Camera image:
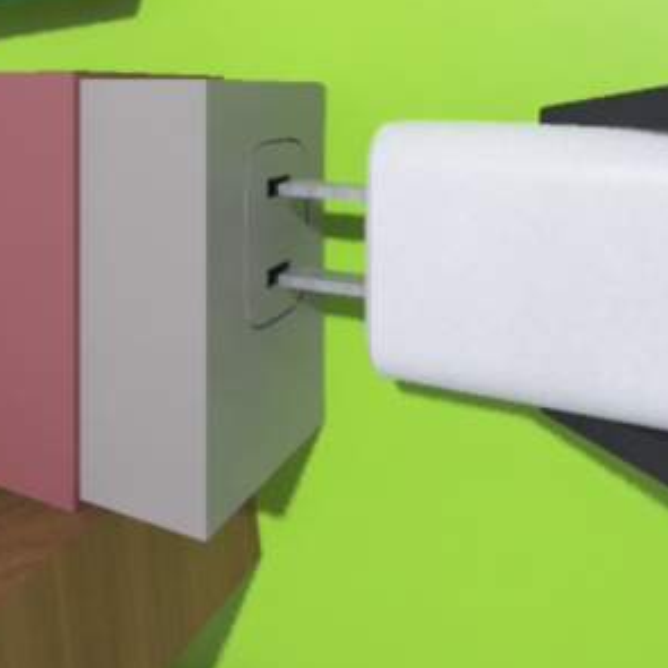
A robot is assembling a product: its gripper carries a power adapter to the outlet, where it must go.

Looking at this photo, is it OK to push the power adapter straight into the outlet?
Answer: Yes. It's lined up and straight, so push it straight in.

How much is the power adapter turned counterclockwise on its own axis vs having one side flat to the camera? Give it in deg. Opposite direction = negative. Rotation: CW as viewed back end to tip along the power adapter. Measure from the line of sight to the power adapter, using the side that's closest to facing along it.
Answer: 11.7
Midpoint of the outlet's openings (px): (278, 230)
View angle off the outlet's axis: 64.6°
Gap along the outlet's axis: 1.3 mm
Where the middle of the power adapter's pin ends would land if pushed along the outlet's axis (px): (277, 230)
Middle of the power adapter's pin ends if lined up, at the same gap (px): (287, 230)
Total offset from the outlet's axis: 0.2 mm
